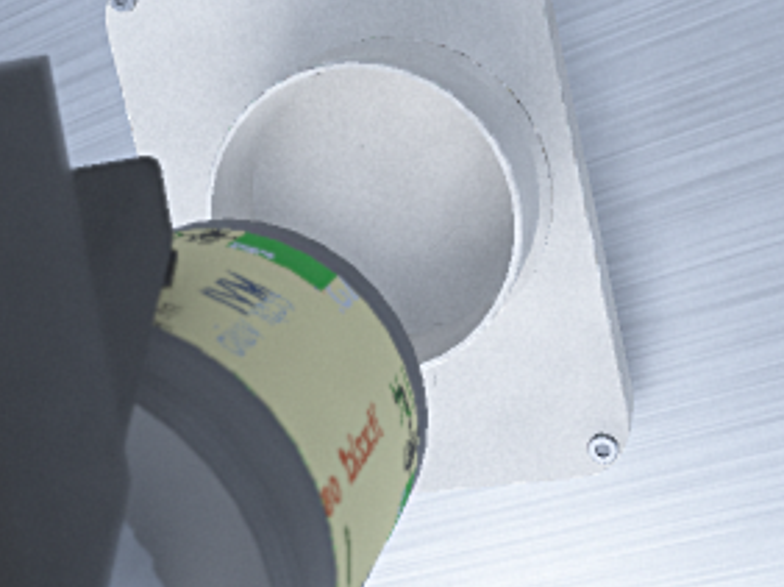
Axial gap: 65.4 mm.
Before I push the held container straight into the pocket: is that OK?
Not yet. Move the held container 4 mm to the left and 7 mm toward the top of the picture. Then push it straight in.
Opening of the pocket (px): [356, 223]
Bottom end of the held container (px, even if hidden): [247, 396]
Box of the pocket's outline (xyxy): [212, 68, 514, 373]
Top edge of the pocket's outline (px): [359, 68]
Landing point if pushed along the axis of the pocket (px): [376, 265]
